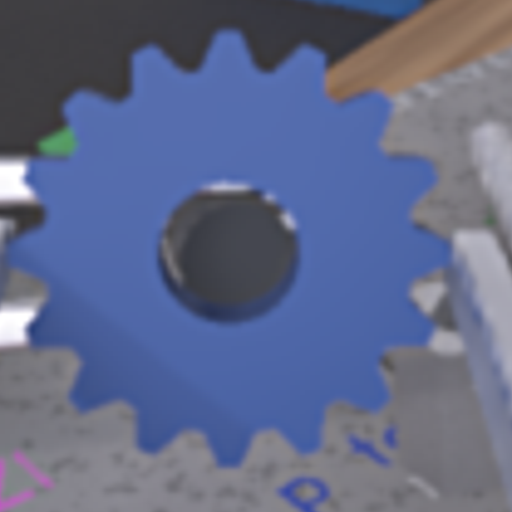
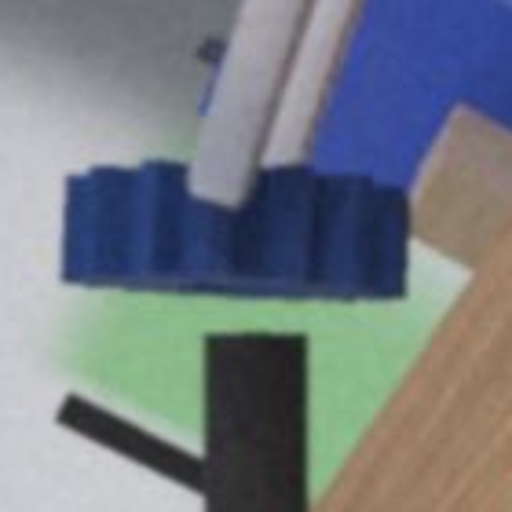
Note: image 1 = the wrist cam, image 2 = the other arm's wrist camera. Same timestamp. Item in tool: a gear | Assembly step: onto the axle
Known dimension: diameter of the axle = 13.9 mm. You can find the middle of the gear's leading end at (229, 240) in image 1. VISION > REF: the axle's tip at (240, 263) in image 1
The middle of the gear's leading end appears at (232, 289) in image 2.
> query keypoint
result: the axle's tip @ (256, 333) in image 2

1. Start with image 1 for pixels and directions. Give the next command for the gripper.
Tilt the gear's rear end 3.0° toward the top of the picture, pivoting on its leading end. Move the gear 1.3 mm to the right and 3.0 mm toward the bottom of the picture. Then slide it straight on.
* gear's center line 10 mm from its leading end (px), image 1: (229, 251)
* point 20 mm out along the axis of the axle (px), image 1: (241, 277)
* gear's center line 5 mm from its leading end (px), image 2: (234, 250)
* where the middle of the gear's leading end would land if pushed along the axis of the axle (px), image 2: (232, 333)
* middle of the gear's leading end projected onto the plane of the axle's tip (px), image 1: (229, 237)
